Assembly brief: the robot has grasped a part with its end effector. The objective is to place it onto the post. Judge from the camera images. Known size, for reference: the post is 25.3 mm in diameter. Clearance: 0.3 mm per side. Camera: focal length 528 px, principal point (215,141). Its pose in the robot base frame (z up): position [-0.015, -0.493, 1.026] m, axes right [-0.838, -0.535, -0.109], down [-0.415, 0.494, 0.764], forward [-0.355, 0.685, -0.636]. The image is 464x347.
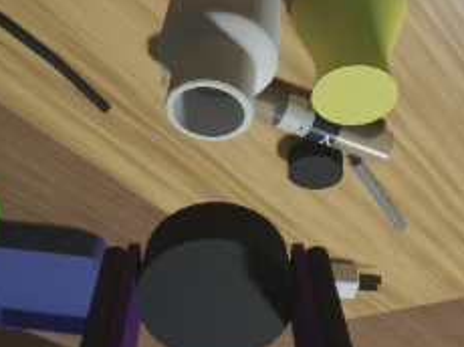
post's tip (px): (208,113)
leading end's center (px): (216,261)
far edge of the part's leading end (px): (209,315)
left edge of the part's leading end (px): (144,253)
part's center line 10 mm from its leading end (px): (215,294)
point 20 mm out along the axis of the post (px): (199,169)

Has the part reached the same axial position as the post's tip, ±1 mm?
no
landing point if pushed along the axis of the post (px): (236,94)
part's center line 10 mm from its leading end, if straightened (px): (210,307)

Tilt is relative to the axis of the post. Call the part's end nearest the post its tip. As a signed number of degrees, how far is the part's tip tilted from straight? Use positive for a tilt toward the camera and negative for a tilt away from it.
-25°

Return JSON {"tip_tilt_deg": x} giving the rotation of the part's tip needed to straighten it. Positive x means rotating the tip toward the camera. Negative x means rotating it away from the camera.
{"tip_tilt_deg": 25}

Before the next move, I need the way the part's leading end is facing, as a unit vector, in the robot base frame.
[-0.15, 0.39, -0.91]

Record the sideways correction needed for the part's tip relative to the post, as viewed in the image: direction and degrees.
Right, 3°

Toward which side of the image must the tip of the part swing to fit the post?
Right

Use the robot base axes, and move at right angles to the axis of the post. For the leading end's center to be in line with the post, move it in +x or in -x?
+x

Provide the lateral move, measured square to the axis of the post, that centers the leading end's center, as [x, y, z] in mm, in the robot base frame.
[1.9, 11.3, 0.0]

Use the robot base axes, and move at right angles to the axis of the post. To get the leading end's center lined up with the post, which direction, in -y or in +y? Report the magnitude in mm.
11 mm +y

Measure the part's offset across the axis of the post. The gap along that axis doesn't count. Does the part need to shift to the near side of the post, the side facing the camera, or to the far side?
far
